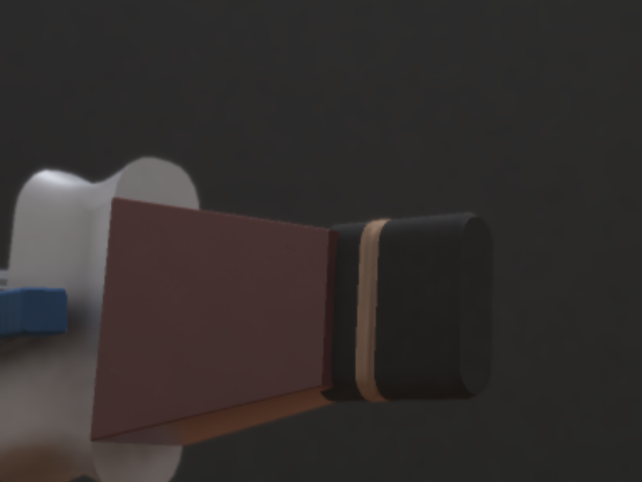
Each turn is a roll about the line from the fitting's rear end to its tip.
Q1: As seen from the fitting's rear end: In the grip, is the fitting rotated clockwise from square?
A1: no
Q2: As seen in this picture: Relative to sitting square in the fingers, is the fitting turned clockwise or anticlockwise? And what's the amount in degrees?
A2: 5° clockwise
